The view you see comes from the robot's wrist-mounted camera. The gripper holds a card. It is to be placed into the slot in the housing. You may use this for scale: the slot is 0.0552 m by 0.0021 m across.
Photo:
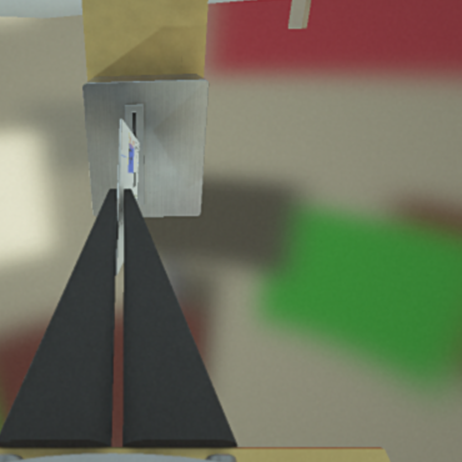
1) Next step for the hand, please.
Swing the card's back end 4° to the right and 20° further from the camera, pivoting on its tip. Twist it 2° anticlockwise, as seen from its back end. Shift the card 2.2 mm to the left and 14.0 mm nearer to the camera. Then slide it straight in.
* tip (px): (136, 189)
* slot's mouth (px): (135, 158)
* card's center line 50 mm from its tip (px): (128, 193)
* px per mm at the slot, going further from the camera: 1.6
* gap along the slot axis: 14.9 mm
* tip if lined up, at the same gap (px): (134, 166)
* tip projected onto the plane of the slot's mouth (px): (137, 179)
